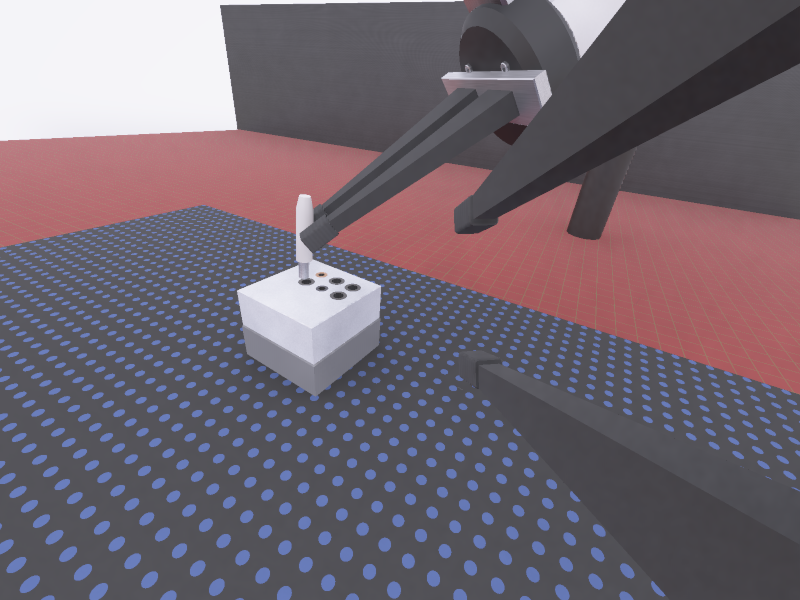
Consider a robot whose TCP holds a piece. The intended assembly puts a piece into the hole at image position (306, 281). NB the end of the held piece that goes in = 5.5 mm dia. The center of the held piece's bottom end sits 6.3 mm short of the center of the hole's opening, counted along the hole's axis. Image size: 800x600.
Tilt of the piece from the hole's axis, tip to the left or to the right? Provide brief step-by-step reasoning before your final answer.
Tip at (303, 277)
30 mm back along its center line: (304, 225)
If it were straight, that would be at (300, 225)
The difference has a component of 4.3 px to the right
At about 2.03 px/mm, that's 4.3 / 2.03 = 2.1 mm
Its back end leans asin(2.1 / 30) = 4° that way, so its tip points to the left
=> left

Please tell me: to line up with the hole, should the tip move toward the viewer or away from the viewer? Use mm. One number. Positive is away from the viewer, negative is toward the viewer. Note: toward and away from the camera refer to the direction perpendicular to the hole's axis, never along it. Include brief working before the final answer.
Tip at (303, 277), hole at (306, 281)
Gap along the axis ≈ 6.3 mm
Pushed straight in, it lands at (304, 287)
Its miss has a component of 5.8 px toward the viewer
Scale that way ≈ 0.83 px/mm
Offset = 5.8 / 0.83 = 7.0 mm
=> +7.0

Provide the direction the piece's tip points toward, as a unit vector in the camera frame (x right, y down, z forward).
[-0.15, 0.86, 0.49]
